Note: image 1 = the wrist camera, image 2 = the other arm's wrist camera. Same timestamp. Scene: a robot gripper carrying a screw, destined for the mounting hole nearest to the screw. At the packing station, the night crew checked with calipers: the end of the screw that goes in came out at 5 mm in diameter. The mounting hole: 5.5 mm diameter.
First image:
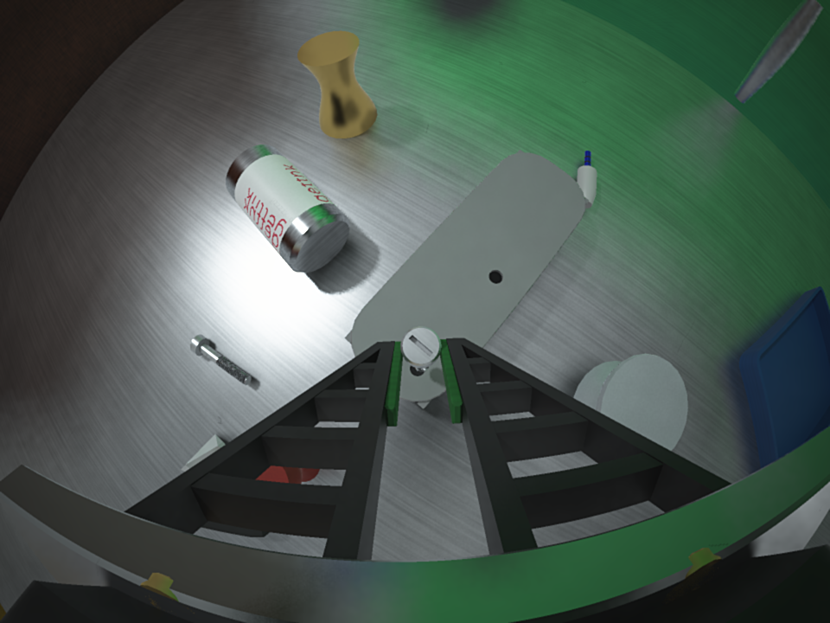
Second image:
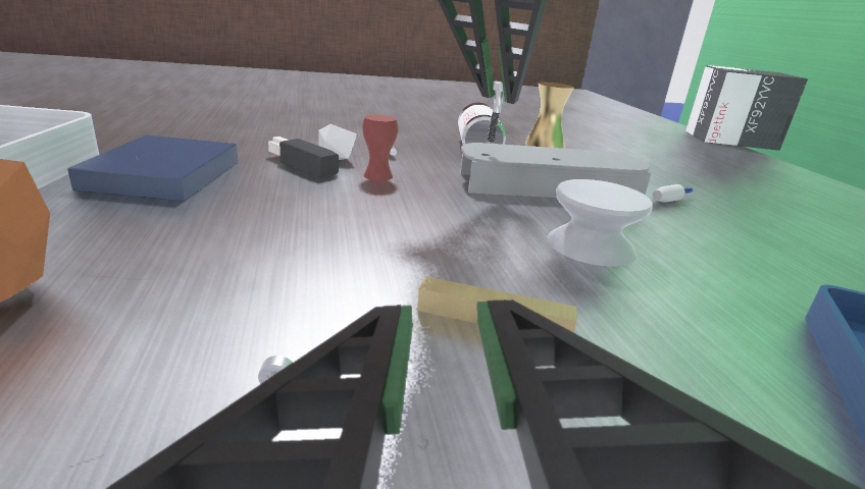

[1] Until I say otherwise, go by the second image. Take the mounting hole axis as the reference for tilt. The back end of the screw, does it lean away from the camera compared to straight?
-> Yes

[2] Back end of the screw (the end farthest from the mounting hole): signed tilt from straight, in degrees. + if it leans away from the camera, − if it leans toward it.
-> 2.5°

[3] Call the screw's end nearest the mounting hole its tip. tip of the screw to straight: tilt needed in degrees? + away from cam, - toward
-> +2.5°

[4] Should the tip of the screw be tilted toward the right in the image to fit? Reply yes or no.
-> yes

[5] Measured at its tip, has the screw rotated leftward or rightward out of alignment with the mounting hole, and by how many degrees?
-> Leftward, 2.9°

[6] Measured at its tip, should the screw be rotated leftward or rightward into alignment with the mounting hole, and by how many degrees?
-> Rightward, 2.9°

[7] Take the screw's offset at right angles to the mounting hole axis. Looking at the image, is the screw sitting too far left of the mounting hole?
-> No
